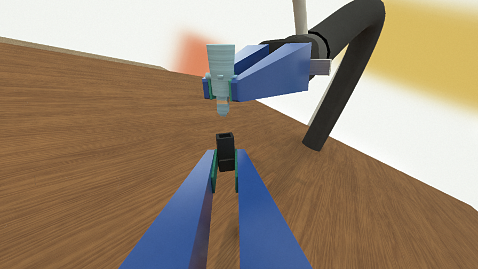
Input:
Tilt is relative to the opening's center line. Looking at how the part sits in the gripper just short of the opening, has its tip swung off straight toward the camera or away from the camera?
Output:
Its tip has swung 5° away from the camera.
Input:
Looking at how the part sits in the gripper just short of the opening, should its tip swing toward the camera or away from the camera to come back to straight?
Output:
Its tip should swing 5° toward the camera.
